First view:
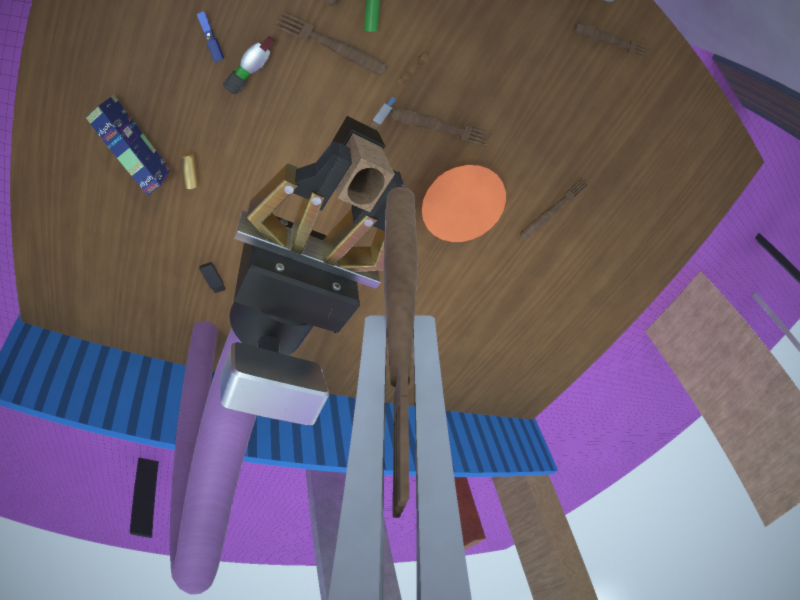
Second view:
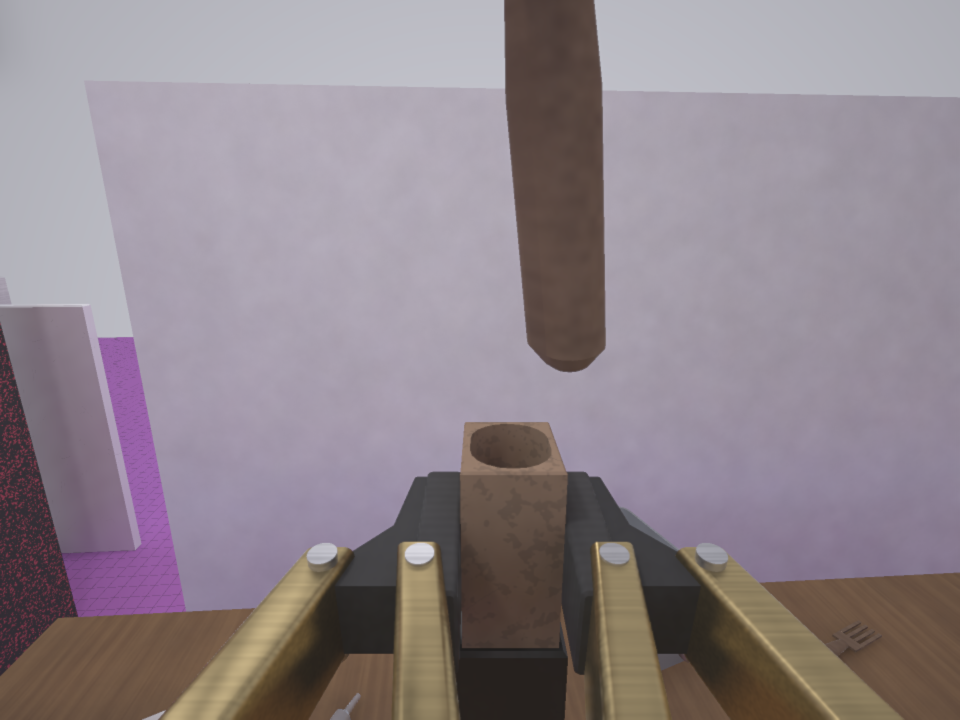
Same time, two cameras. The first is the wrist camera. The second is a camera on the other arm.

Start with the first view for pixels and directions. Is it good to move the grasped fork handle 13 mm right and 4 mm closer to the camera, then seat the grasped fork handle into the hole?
Not yet. That move goes the wrong way. Tilt the grasped fork handle's rear end 13° right, pivoting on its leading end. Twist it 27° clockwise, as seen from its rear end. Move the grasped fork handle 13 mm left and 4 mm closer to the camera. Then guide it straight in.

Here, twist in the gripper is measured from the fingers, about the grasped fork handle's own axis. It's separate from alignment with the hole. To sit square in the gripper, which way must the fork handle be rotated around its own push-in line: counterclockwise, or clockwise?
It must be rotated counterclockwise, by 6 degrees.

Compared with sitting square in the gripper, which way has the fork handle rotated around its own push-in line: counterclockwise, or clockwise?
It has rotated clockwise, by 6 degrees.

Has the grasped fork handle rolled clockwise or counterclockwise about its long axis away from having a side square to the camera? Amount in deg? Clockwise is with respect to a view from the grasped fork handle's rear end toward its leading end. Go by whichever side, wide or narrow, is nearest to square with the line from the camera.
clockwise, 7°
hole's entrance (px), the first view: x=366, y=186
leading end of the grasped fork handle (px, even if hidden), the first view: x=400, y=198
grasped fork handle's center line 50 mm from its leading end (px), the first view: x=400, y=276
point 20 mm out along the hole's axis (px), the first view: x=372, y=206
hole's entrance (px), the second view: x=509, y=443
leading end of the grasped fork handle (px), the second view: x=566, y=361
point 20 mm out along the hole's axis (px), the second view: x=511, y=341
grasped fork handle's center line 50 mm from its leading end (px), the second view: x=550, y=68
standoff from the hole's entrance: 14 mm
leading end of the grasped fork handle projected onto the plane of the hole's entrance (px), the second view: x=562, y=429
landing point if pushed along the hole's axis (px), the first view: x=393, y=184

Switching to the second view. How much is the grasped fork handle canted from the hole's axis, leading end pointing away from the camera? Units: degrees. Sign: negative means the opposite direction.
+12

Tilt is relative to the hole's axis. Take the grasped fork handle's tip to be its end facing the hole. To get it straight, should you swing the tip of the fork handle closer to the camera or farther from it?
closer

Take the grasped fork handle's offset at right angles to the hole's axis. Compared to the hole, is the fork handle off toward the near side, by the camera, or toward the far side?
Toward the far side, 8 mm.

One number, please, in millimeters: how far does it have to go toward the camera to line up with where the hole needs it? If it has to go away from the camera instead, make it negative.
+8 mm

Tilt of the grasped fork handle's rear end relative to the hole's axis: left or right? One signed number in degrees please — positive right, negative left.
-6
